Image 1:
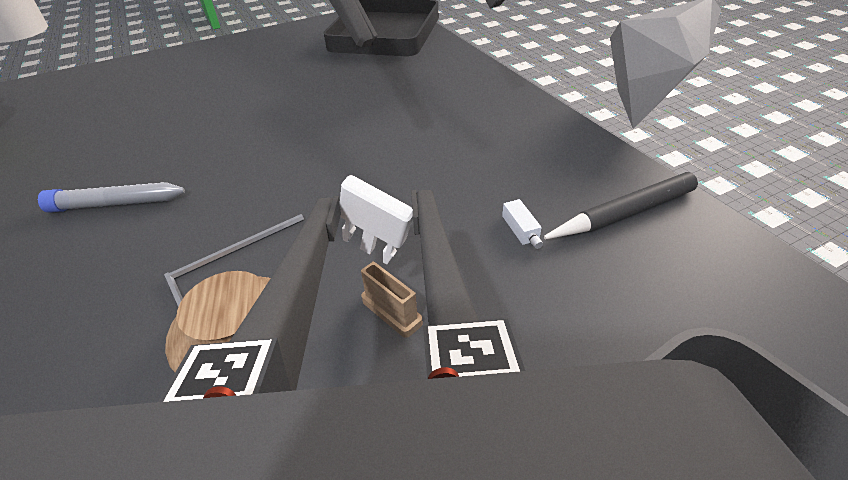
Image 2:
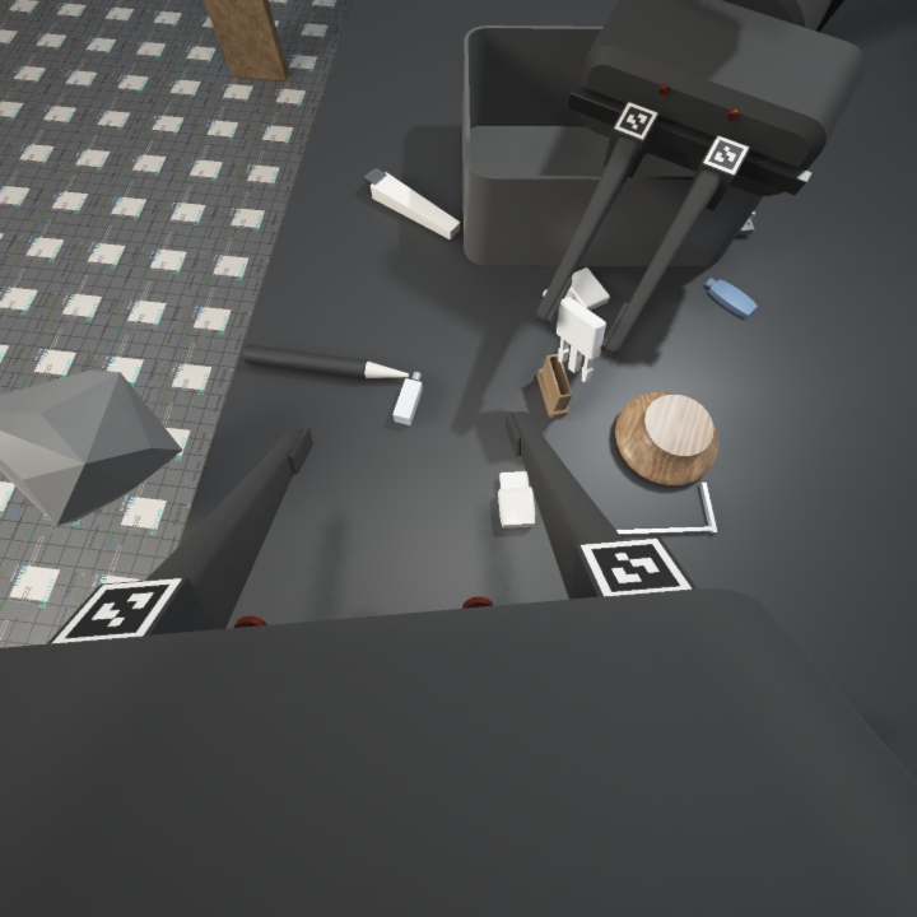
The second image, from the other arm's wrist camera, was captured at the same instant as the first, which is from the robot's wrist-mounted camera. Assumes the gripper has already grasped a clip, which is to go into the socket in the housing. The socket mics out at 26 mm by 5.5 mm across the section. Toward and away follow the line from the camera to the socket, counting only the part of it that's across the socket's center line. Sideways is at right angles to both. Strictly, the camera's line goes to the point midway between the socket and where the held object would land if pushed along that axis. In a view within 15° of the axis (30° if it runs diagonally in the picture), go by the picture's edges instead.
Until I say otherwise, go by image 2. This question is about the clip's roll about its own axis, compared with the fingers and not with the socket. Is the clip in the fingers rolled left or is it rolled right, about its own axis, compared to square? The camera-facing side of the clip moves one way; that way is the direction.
left
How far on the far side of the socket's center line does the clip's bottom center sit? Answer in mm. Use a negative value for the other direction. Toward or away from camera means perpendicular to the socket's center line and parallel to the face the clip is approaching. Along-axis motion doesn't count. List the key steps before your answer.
Image 2: bottom at (574, 369), socket at (559, 375)
Image 1: bottom at (367, 248), socket at (387, 281)
Let g be the gap along the axis, d the offset away from image 2's camera, and s the offset to the right in image 2
s ≈ 6.4 mm
In image 2 it looks 5.3 mm out along the axis: 0.55 g + 0.83 d - 0.02 s = 5.3
In image 1 it looks 15.1 mm out along the axis: 0.67 g - 0.75 d - 0.01 s = 15.1
Solving: g = 17.2 mm, d = -4.9 mm
Answer: -4.9
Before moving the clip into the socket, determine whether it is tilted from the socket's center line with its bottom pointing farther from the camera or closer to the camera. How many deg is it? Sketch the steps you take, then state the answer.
Bottom at (574, 369)
30 mm back along its center line: (580, 322)
If it were straight, that would be at (588, 336)
The difference has a component of 13.0 px farther from the camera
At about 1.68 px/mm, that's 13.0 / 1.68 = 7.7 mm
Its rear end leans asin(7.7 / 30) = 15° that way, so its bottom points closer to the camera
Answer: closer, 15 deg
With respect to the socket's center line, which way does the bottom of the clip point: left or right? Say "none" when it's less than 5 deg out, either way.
right
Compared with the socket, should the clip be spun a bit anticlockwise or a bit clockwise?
clockwise
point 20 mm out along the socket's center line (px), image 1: (382, 250)
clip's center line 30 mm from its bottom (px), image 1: (376, 207)
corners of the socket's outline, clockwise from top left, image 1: (364, 270), (373, 264), (411, 293), (402, 300)
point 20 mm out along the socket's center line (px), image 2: (567, 355)
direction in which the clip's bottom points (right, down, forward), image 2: [0.08, 0.63, 0.77]
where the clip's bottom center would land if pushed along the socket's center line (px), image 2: (567, 385)
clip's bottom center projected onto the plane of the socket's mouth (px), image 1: (372, 275)
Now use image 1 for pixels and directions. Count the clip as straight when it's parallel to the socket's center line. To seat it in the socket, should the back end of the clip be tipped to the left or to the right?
left
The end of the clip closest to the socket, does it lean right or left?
It leans left.
